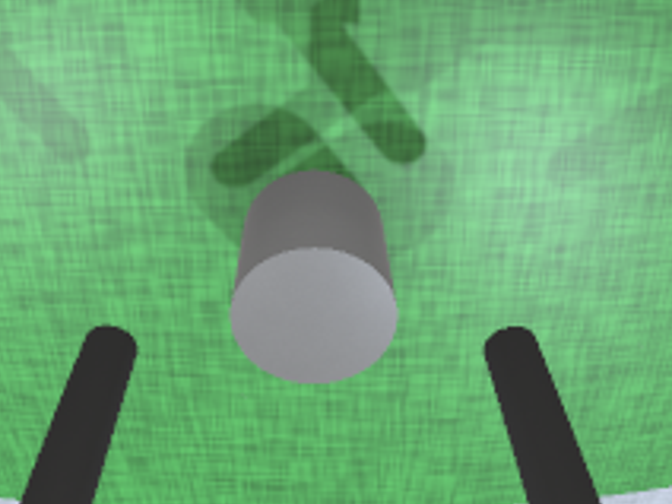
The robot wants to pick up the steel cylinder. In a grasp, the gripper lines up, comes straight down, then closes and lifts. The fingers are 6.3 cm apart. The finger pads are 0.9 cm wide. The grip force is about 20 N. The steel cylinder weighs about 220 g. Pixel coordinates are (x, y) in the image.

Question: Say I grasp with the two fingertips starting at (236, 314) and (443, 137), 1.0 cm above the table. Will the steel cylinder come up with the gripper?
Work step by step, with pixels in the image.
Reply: Way in: clear.
The fingers overlap it by 2.5 cm from their tips.
Width at the pads: 3.1 cm
Once gripped, the pads press on it about 5° from head-on.
Weight: about 220 g
Center of mass: (313, 273), 0.1 cm horizontally from the middle of where it's gripped
The pads can hold that.
Answer: Yes
